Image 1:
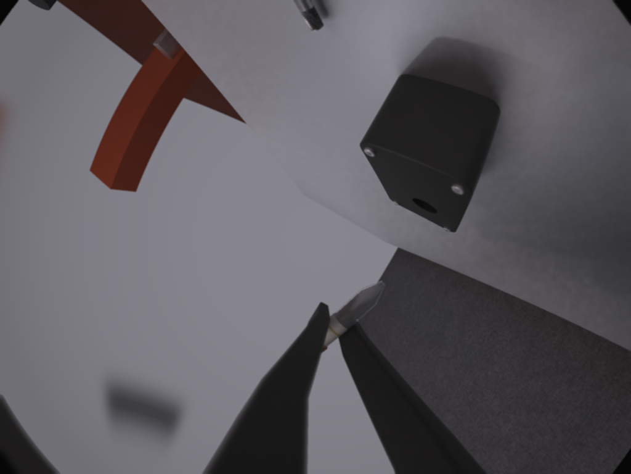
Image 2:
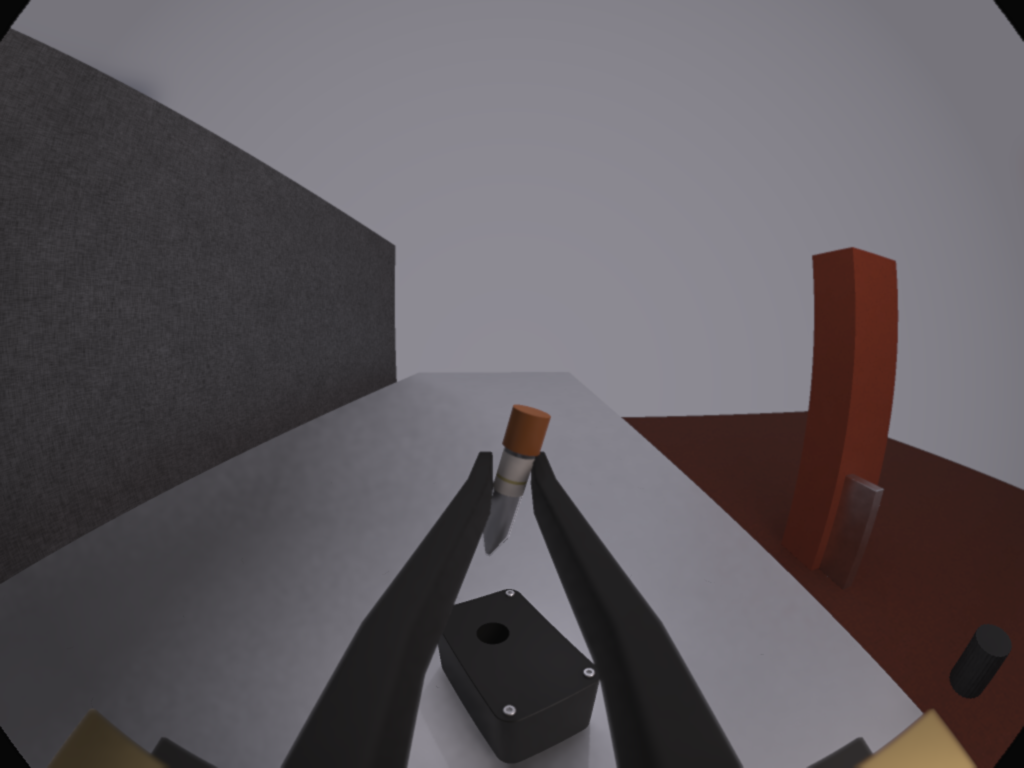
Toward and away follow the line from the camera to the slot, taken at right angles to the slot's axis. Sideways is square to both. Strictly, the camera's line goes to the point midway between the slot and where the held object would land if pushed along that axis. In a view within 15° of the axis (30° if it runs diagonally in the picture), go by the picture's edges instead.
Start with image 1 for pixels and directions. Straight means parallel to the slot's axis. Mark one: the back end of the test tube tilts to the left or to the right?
left
